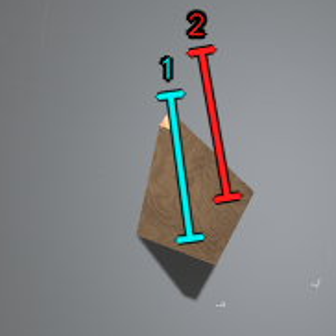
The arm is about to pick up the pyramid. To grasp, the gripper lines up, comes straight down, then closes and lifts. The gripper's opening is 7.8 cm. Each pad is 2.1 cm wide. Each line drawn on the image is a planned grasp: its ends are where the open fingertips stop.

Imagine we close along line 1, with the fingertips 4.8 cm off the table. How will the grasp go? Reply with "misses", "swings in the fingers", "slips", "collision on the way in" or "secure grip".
secure grip
